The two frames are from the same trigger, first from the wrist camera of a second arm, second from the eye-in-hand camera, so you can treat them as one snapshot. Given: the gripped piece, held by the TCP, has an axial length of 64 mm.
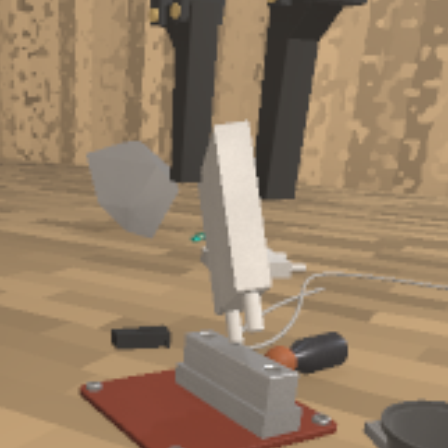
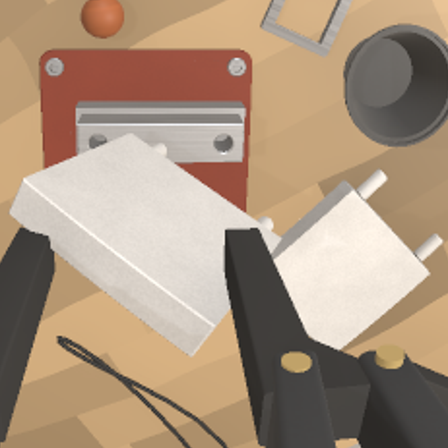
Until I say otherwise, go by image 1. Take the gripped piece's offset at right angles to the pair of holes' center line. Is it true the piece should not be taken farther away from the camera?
No

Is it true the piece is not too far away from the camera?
Yes

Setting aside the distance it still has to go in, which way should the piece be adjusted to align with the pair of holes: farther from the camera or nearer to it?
Farther

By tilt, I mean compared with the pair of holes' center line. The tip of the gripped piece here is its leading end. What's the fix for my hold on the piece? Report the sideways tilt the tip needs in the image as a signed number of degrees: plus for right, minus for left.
-14°

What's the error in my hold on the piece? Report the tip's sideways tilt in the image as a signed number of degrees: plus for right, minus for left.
14°

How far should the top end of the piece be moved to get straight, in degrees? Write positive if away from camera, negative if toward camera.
-23°

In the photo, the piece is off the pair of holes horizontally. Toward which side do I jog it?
The left side

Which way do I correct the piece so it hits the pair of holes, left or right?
left

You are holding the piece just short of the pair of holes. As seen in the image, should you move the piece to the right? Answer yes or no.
No
